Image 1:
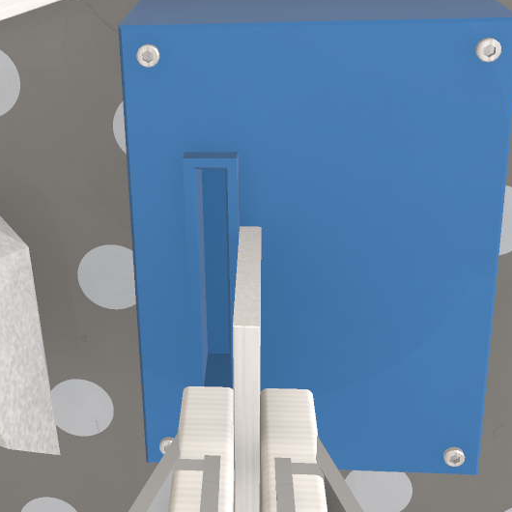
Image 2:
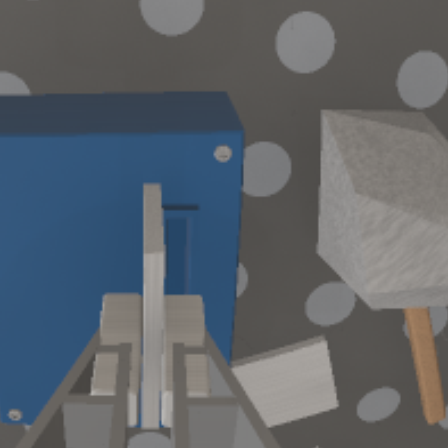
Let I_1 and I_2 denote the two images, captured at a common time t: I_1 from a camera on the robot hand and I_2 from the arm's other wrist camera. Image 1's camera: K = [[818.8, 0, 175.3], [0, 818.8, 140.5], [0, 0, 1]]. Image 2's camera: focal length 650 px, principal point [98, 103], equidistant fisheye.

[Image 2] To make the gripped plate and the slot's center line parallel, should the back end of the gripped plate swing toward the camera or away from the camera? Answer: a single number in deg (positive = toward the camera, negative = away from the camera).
0
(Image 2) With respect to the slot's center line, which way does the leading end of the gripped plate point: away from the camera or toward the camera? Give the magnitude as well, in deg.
0°
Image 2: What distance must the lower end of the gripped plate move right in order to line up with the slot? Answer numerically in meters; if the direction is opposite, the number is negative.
0.0066
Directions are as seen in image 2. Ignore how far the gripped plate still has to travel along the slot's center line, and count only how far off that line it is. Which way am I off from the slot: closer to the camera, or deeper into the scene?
Closer to the camera.
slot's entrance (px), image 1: [213, 286]
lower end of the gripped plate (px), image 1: [250, 335]
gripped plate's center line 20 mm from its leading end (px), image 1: [248, 396]
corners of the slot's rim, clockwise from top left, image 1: [195, 169], [225, 169], [230, 392], [203, 392]
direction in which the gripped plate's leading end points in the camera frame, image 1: [0.10, -0.33, 0.94]
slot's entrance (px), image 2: [177, 300]
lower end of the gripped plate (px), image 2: [151, 267]
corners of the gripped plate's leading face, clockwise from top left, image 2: [143, 183], [160, 183], [157, 340], [142, 340]
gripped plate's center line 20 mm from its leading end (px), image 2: [152, 310]
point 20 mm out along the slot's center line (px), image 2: [181, 345]
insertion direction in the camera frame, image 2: [0.06, -0.28, 0.96]
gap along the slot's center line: 0.0002 m
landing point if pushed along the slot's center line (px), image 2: [151, 267]
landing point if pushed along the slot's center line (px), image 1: [250, 334]
